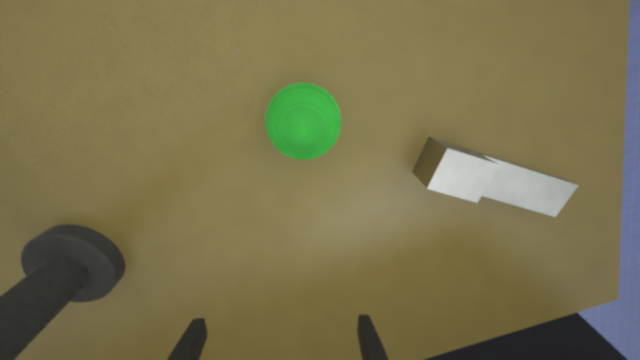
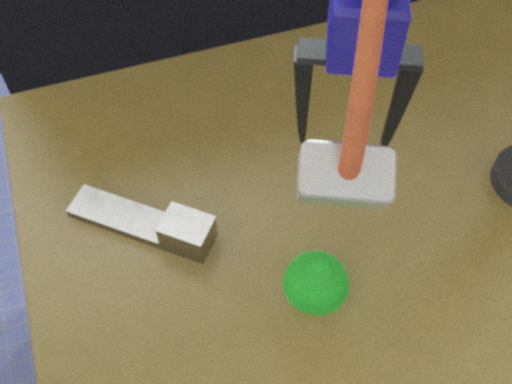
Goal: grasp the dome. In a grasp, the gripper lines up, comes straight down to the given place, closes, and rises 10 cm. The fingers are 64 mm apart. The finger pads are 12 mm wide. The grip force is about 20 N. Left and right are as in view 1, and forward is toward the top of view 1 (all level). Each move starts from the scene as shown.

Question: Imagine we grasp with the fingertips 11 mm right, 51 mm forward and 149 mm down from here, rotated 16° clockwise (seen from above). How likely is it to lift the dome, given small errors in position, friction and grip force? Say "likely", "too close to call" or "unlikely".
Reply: unlikely

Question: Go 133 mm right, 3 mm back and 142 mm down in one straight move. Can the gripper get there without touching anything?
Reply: No

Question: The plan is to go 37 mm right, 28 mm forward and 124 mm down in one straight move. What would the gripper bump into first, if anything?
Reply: Nothing

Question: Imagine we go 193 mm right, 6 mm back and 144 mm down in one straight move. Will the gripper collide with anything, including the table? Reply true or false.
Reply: true

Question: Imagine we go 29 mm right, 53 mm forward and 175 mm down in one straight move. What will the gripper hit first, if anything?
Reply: The dome
